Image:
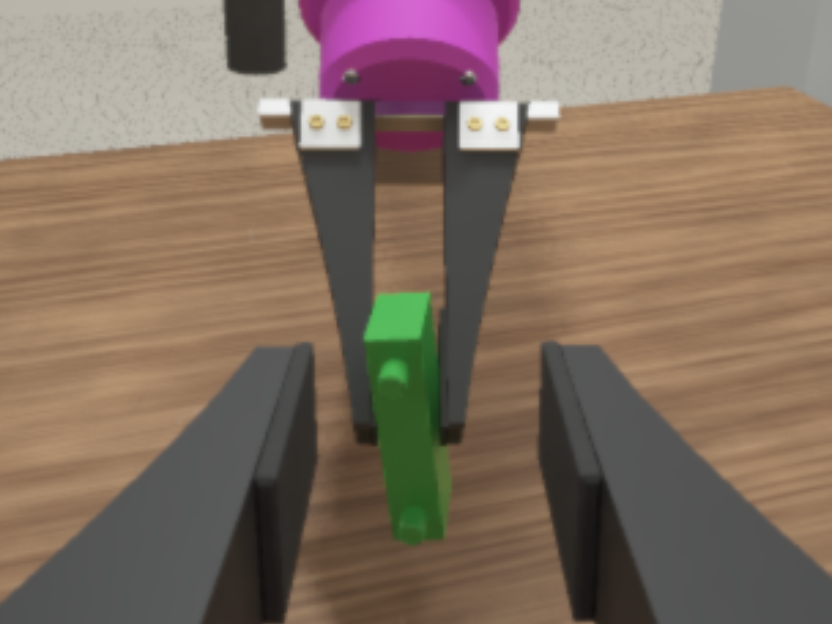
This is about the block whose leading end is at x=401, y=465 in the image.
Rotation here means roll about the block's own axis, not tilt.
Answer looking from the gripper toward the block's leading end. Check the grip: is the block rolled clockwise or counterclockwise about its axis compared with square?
clockwise

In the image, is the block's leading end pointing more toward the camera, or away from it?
toward

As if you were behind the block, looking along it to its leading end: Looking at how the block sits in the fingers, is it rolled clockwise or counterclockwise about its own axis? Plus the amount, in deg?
clockwise, 7°
